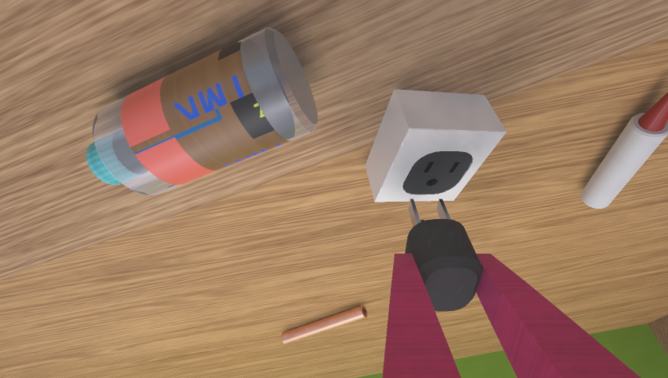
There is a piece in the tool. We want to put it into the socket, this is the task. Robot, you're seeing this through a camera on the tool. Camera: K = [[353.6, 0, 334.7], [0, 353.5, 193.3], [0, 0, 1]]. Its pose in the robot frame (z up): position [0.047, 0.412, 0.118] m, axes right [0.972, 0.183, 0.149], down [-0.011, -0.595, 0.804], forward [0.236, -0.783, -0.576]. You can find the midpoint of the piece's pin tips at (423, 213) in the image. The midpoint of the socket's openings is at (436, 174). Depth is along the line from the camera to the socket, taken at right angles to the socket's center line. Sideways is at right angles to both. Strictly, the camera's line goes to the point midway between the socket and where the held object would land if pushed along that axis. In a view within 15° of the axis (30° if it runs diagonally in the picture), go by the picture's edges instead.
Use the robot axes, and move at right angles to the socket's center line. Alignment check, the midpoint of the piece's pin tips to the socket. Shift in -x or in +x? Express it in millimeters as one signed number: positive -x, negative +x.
-7.1
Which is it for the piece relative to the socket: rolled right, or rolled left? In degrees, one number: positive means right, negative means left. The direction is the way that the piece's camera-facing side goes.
-9
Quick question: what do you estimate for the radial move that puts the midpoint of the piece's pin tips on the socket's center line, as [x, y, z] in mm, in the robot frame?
[7.1, 10.3, 0.0]
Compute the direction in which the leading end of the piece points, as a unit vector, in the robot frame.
[0.20, -0.30, -0.93]
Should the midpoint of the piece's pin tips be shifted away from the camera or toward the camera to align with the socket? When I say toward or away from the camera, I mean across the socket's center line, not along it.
toward
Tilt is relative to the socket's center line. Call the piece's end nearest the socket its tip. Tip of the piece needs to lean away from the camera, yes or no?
No
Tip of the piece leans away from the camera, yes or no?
Yes
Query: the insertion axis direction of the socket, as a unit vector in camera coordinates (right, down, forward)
[-0.15, -0.80, 0.58]
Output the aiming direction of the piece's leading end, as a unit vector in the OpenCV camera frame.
[0.00, -0.58, 0.82]
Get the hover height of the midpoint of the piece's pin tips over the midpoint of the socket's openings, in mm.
14.2 mm
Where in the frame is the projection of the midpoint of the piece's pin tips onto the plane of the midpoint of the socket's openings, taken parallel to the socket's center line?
(414, 188)
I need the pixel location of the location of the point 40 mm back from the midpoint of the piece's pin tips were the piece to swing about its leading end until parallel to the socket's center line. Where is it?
(453, 298)
